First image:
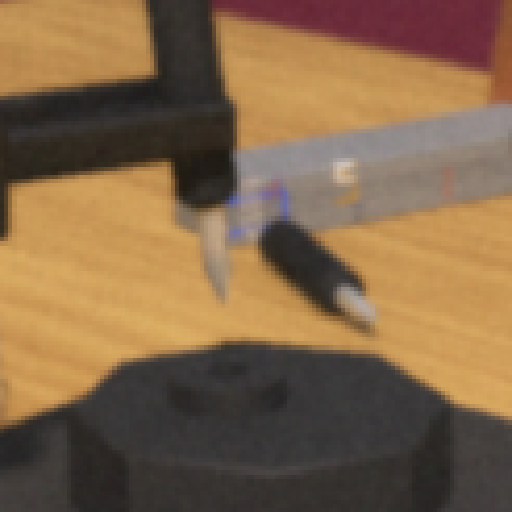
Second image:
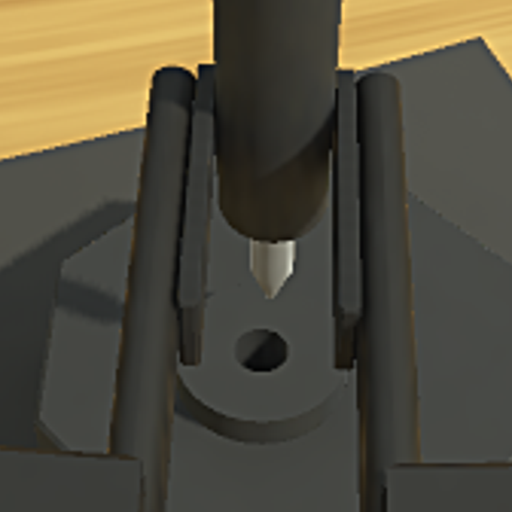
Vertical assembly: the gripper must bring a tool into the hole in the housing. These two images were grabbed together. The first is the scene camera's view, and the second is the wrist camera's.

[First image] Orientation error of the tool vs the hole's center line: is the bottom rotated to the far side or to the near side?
far side

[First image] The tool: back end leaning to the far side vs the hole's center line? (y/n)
no

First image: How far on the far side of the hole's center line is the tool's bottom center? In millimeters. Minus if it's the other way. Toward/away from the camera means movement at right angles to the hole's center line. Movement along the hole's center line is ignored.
-1

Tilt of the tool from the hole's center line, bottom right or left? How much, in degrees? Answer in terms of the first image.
right, 7°

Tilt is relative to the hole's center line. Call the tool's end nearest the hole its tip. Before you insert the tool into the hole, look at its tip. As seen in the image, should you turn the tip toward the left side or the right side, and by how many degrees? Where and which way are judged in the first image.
The left side, 7 degrees

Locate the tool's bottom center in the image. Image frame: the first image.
x=223, y=304

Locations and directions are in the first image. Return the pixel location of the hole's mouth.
x=227, y=370

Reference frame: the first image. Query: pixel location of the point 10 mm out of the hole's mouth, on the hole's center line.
x=225, y=311

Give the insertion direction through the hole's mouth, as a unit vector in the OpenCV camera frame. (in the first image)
[0.04, 0.98, 0.19]

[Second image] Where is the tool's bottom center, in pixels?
x=270, y=296

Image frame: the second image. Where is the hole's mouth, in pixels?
x=261, y=350

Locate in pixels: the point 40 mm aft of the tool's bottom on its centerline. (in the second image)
x=275, y=67

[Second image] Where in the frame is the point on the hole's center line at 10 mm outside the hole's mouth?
x=262, y=298

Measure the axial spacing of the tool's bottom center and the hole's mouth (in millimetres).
12 mm

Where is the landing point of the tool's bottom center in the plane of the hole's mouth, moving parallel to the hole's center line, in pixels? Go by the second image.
x=268, y=355

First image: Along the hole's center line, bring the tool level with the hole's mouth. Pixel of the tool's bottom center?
x=225, y=372

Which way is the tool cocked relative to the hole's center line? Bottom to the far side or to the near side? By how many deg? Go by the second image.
far side, 7°

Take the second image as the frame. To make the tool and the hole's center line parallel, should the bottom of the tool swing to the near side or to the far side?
near side

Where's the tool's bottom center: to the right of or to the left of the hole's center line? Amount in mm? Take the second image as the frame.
right, 1 mm

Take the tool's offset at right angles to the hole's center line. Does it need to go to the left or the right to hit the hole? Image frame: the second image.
left
